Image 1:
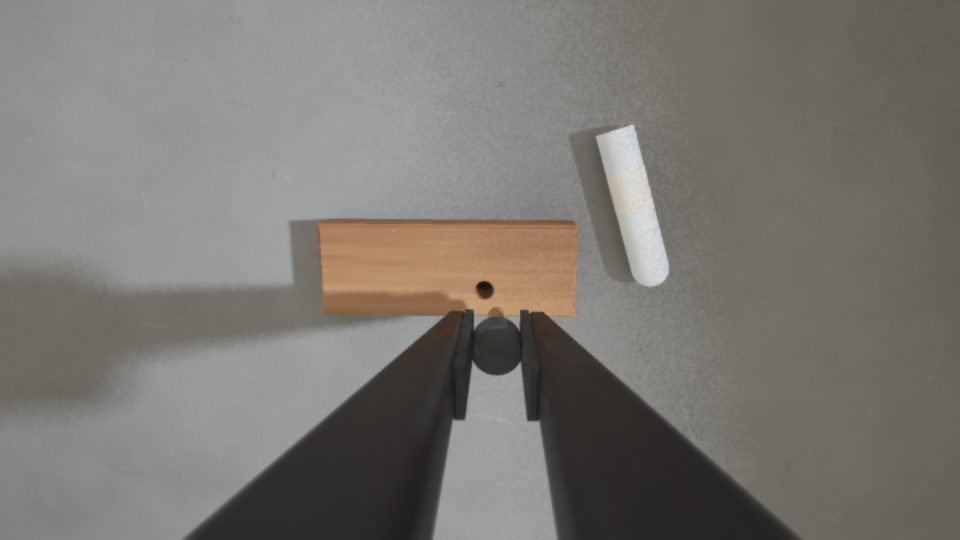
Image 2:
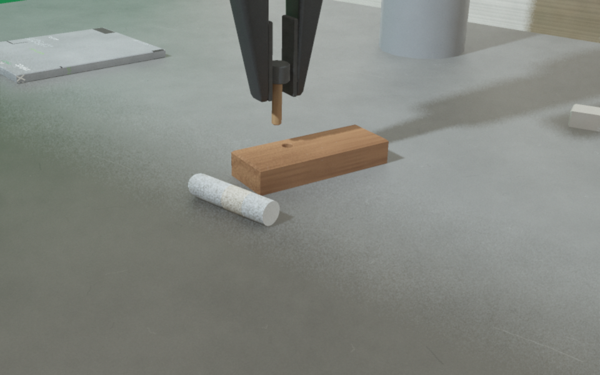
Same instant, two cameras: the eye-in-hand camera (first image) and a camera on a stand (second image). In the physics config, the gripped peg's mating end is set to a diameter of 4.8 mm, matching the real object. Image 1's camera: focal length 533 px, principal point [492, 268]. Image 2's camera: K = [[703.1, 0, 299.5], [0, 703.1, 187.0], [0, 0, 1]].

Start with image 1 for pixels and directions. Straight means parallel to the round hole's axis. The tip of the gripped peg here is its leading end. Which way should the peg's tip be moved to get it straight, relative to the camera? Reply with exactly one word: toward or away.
toward
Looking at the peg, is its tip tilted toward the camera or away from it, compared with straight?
away
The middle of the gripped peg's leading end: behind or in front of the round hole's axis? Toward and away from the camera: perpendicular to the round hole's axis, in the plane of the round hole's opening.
Behind
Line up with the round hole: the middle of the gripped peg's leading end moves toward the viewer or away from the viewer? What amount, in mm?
Toward, 4.0 mm
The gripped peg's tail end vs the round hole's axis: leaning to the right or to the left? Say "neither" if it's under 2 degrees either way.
neither
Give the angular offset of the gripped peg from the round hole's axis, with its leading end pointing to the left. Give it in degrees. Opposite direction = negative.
0
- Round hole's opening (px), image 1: [484, 290]
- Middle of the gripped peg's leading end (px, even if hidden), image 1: [496, 315]
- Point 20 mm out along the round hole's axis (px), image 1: [481, 310]
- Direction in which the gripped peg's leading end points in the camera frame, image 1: [0.01, -0.18, 0.98]
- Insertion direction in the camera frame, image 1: [0.01, -0.21, 0.98]
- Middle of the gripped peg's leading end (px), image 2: [276, 124]
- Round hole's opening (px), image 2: [287, 145]
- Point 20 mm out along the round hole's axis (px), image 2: [288, 105]
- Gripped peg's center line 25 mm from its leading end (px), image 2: [277, 72]
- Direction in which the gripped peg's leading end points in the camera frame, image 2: [-0.03, 0.89, 0.45]
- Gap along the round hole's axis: 10.1 mm
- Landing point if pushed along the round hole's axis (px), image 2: [276, 144]
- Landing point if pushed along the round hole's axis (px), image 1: [496, 304]
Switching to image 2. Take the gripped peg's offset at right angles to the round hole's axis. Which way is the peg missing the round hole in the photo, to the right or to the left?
It's missing it to the left.
